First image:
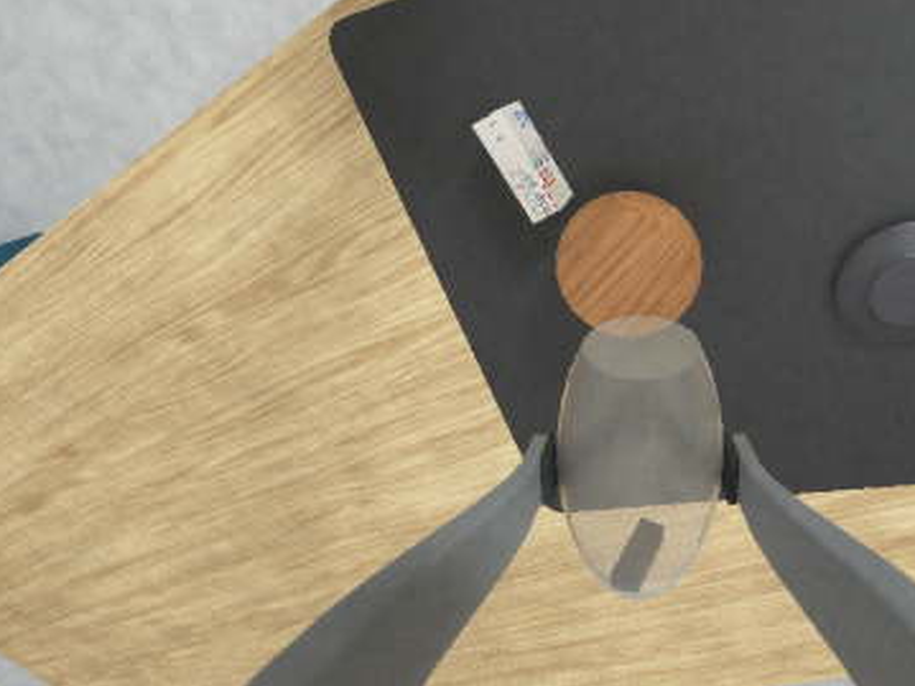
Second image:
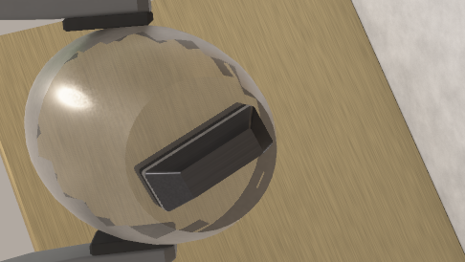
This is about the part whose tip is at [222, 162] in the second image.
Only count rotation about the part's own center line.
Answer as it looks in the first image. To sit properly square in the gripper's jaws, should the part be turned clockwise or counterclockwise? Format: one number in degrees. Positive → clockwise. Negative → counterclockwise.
-23.8
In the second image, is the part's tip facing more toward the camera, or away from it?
toward
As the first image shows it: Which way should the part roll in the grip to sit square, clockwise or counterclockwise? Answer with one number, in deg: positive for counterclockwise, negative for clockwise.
23.8
